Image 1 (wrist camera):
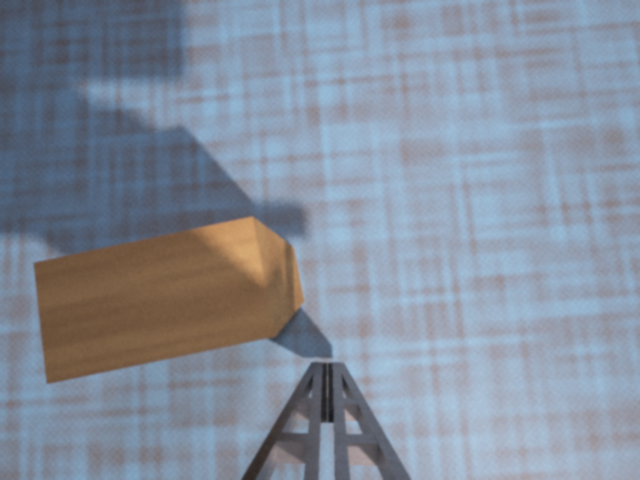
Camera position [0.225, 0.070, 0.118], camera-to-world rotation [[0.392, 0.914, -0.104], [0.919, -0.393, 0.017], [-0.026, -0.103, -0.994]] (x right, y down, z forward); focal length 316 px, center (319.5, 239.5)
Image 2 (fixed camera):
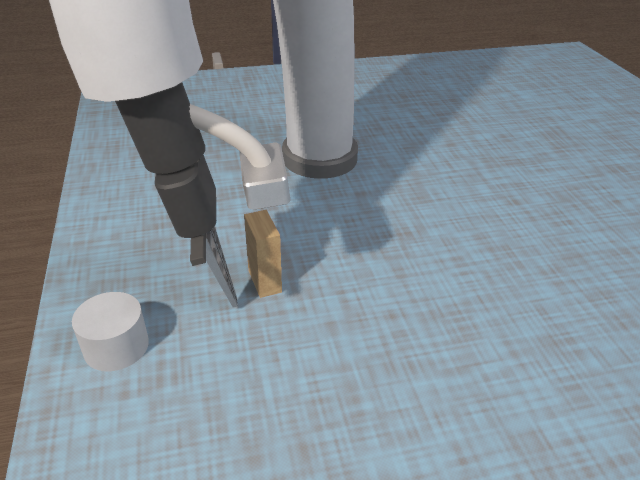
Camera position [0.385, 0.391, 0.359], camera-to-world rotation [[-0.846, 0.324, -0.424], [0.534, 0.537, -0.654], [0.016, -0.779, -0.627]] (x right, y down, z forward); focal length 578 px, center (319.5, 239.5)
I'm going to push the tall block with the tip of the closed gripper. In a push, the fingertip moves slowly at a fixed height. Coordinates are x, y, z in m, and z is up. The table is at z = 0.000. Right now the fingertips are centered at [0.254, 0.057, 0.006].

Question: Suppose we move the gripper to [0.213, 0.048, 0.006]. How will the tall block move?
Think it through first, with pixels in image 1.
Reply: The push goes from [327, 367] to [258, 267].
In image 1, it goes mostly up.
The center of mass is at [218, 288]. Projected to the push's height, it's at [244, 285].
The push's line passes right of the center of mass.
Pushing up, right of the center of mass, turns it counterclockwise.
Answer: It slides, and turns counterclockwise by about 25° (seen from above).
